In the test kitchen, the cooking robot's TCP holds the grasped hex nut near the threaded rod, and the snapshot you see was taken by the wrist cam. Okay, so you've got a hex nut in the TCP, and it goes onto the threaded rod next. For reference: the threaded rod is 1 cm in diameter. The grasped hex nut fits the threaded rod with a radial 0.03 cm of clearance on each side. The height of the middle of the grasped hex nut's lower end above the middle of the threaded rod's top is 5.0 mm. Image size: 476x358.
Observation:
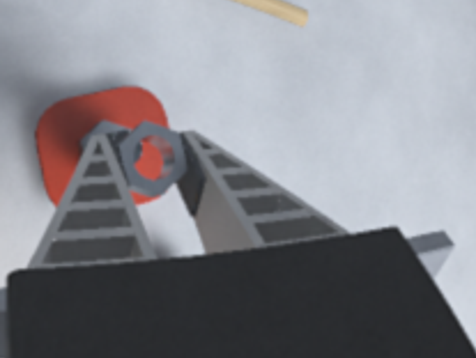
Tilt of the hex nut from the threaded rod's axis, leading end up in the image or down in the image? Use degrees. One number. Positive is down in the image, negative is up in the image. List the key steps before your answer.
Leading end at (143, 162)
10 mm back along its center line: (156, 156)
If it were straight, that would be at (155, 161)
The difference has a component of 5.1 px up in the image
At about 4.26 px/mm, that's 5.1 / 4.26 = 1.2 mm
Its tail end leans asin(1.2 / 10) = 7° that way, so its leading end points down in the image
Answer: +7
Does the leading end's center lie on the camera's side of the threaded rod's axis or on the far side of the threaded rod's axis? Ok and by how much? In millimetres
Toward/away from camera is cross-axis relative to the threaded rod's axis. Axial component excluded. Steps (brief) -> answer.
Leading end at (143, 162), threaded rod at (126, 148)
Gap along the axis ≈ 5.0 mm
Pushed straight on, it lands at (137, 162)
Its miss has a component of 10.5 px away from the camera
Scale that way ≈ 3.63 px/mm
Offset = 10.5 / 3.63 = 2.9 mm
Answer: 2.9 mm to the far side
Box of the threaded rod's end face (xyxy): [108, 129, 143, 166]
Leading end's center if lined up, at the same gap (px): (131, 147)
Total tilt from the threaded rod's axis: 7°
